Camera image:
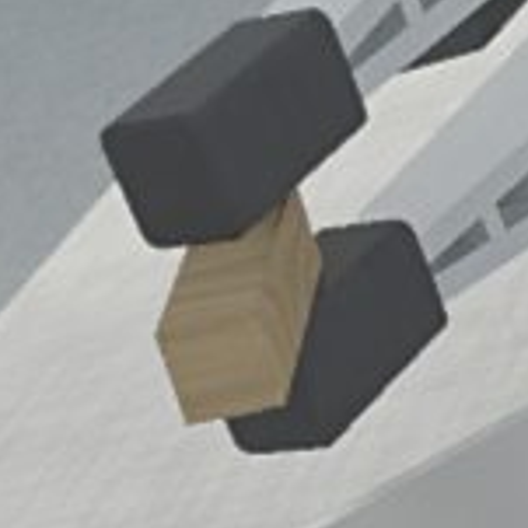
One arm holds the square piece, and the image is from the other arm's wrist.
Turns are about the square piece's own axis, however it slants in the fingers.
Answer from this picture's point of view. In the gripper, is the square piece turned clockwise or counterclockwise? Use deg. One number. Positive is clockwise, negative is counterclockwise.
4.9
